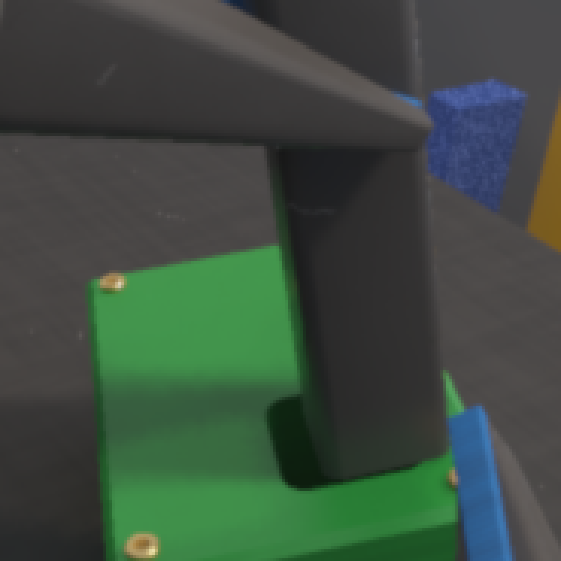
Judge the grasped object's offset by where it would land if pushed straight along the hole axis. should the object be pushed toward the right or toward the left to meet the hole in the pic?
toward the left
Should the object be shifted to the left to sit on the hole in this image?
Yes
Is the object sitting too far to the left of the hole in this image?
No
